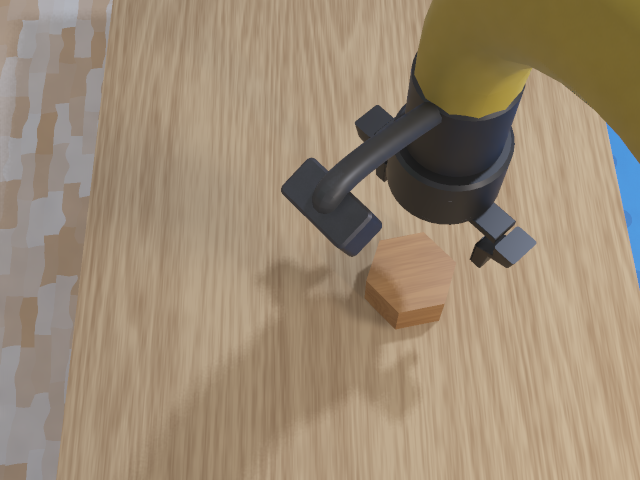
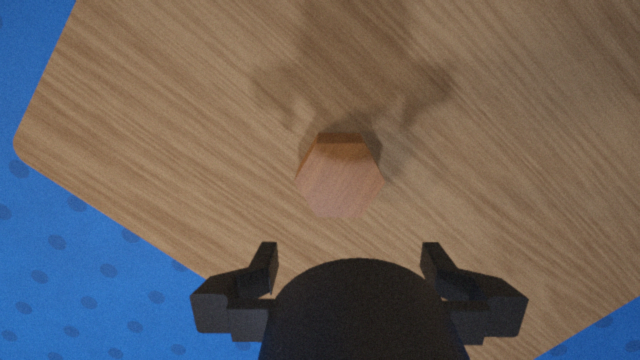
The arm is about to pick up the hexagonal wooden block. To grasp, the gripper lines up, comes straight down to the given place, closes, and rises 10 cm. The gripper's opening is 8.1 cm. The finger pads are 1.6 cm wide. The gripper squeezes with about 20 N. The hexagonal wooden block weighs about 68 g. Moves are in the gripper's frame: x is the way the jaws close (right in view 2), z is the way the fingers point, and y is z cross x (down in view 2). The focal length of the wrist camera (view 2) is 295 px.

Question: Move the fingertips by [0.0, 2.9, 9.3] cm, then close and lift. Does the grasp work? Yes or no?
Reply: No
